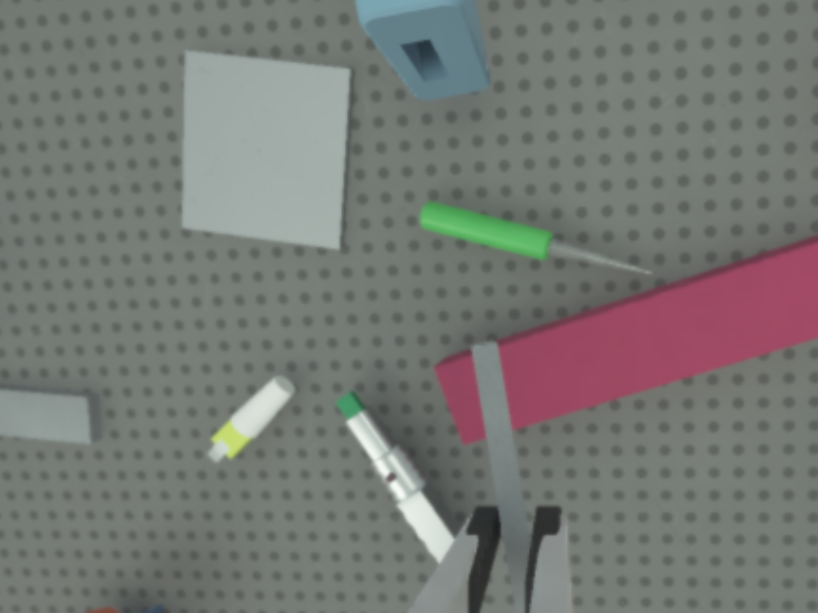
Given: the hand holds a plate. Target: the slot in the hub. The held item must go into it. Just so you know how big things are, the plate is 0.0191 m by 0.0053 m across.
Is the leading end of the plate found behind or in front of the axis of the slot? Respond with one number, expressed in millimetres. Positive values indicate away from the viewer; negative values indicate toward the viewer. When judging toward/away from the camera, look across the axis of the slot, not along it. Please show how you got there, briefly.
Tip at (483, 343), slot at (426, 62)
Gap along the axis ≈ 64.2 mm
Pushed straight in, it lands at (429, 58)
Its miss has a component of 3.8 px toward the viewer
Scale that way ≈ 2.03 px/mm
Offset = 3.8 / 2.03 = 1.9 mm
Final answer: -1.9
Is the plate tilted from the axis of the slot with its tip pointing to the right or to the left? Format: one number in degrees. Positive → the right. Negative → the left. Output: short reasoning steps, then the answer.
Tip at (483, 343)
50 mm back along its center line: (521, 570)
If it were straight, that would be at (524, 566)
The difference has a component of 4.4 px to the left
At about 4.64 px/mm, that's 4.4 / 4.64 = 0.9 mm
Its back end leans asin(0.9 / 50) = 1° that way, so its tip points to the right
Final answer: 1
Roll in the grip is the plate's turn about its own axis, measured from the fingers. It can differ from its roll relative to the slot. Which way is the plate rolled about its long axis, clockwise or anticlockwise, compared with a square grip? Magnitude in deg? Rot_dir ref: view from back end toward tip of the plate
clockwise, 10 deg
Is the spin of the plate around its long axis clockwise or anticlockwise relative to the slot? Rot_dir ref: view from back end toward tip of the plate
clockwise
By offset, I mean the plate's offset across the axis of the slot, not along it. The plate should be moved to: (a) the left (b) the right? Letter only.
a
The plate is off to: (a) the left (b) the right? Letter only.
b
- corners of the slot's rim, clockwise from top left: (399, 44), (429, 39), (450, 77), (424, 82)
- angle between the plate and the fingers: 88 deg
